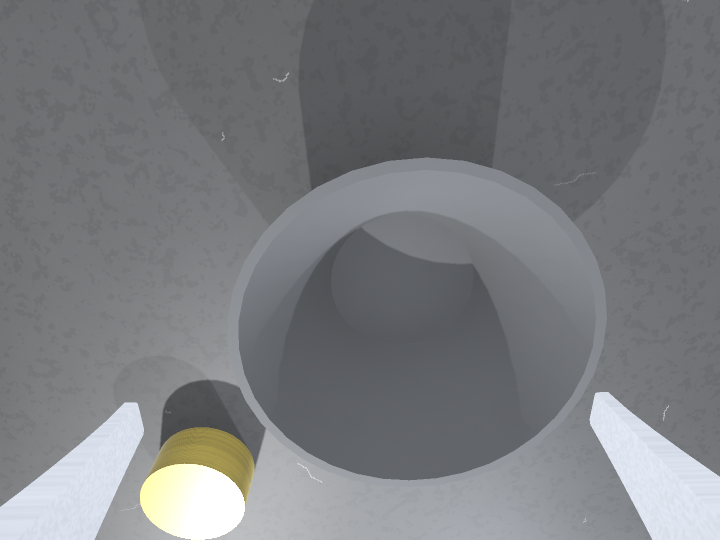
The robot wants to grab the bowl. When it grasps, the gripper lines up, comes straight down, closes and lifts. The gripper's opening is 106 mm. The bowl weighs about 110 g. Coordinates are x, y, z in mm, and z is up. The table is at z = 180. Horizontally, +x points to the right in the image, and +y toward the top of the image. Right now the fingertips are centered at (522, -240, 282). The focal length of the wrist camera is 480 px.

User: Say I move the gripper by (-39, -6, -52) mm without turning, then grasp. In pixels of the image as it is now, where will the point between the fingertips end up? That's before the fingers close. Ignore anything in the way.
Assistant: (247, 323)

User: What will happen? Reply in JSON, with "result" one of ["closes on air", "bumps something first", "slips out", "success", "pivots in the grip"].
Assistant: {"result": "pivots in the grip"}

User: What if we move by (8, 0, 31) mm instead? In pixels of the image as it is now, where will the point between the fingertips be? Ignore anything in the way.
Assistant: (416, 529)

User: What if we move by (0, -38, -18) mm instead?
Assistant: (364, 471)
